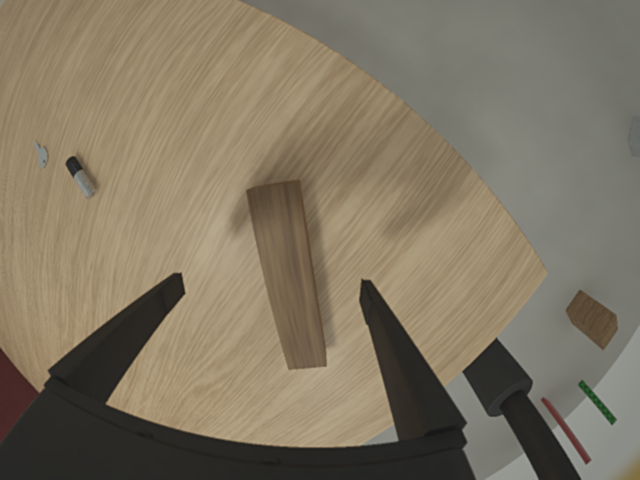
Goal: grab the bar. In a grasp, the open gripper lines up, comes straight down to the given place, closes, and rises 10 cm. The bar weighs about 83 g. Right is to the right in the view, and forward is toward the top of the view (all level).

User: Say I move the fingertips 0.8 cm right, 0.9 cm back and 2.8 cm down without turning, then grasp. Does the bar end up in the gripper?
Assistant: No

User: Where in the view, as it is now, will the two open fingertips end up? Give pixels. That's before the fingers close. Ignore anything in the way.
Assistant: (211, 277) and (363, 282)

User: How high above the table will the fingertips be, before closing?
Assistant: 3.4 cm
